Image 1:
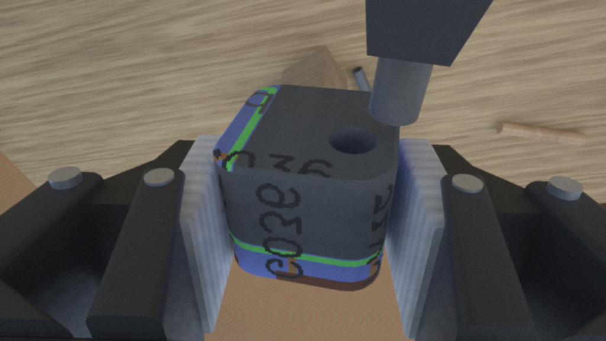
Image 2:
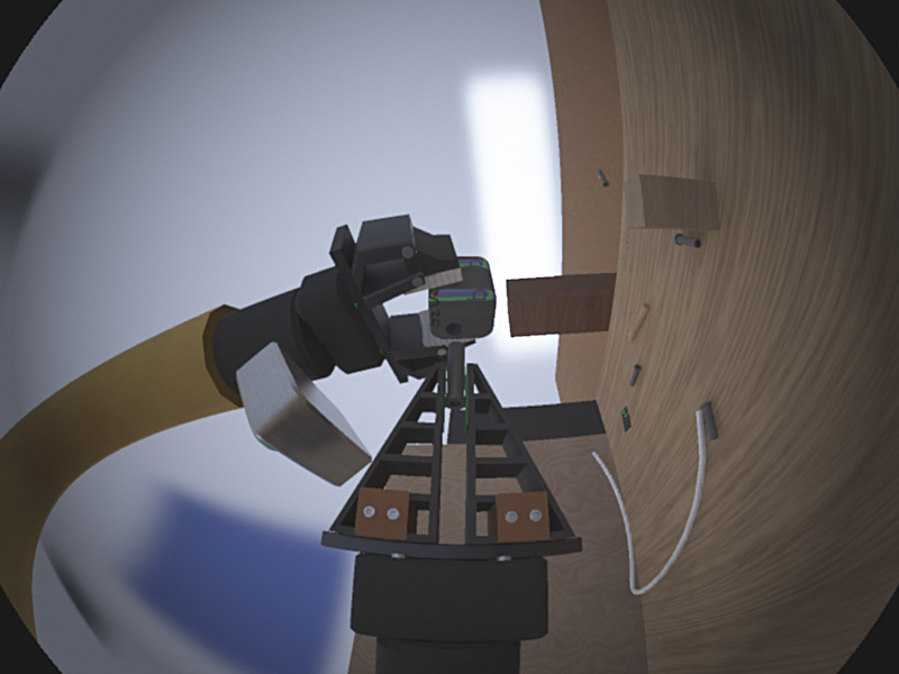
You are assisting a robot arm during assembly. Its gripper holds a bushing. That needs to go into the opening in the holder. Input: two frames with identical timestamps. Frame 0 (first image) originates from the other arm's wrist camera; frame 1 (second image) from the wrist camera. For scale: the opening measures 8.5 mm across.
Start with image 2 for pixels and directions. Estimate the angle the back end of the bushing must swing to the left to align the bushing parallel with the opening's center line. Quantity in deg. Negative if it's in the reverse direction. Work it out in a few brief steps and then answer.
Tip at (456, 346)
30 mm back along its center line: (455, 401)
If it were straight, that would be at (459, 399)
The difference has a component of 4.3 px to the left
At about 2.35 px/mm, that's 4.3 / 2.35 = 1.8 mm
Its back end leans asin(1.8 / 30) = 3° that way, so its tip points to the right
Answer: -3
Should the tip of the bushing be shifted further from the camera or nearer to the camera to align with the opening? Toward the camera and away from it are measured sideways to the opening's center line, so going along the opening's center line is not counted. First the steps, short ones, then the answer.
Image 2: tip at (456, 346), opening at (454, 329)
Image 1: tip at (393, 111), opening at (353, 139)
Let g be the gap along the axis, d the offset away from image 2's camera, and s the offset to the right in image 2
s ≈ 0.7 mm
In image 2 it looks 8.4 mm out along the axis: 0.71 g + 0.7 d = 8.4
In image 1 it looks 6.2 mm across the axis (right is positive): 1.0 d + 0.04 s = 6.2
Solving: g = 5.7 mm, d = 6.2 mm
Answer: nearer
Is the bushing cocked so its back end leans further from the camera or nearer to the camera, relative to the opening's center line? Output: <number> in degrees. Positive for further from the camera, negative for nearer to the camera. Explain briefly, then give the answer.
If it were straight, the bushing would be seen about 49° from end-on
It's seen about 53° from end-on
Its back end leans 53 - 49 = 4° further from the camera, so its tip points nearer to the camera
Answer: 4
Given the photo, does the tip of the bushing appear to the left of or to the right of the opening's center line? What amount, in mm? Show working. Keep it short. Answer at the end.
Tip at (456, 346), opening at (454, 329)
Gap along the axis ≈ 5.7 mm
Pushed straight in, it lands at (456, 337)
Its miss has a component of 1.5 px to the right
Scale that way ≈ 2.05 px/mm
Offset = 1.5 / 2.05 = 0.7 mm
Answer: right, 0.7 mm
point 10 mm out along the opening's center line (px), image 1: (356, 86)
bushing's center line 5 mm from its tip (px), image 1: (399, 84)
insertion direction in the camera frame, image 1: [0.02, 0.78, 0.63]
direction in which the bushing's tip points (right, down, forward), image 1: [-0.04, 0.73, 0.68]
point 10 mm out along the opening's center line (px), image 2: (455, 344)
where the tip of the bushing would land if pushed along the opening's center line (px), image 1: (389, 140)
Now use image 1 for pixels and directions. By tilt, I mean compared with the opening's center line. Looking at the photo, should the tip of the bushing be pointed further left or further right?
It should be pointed further right.
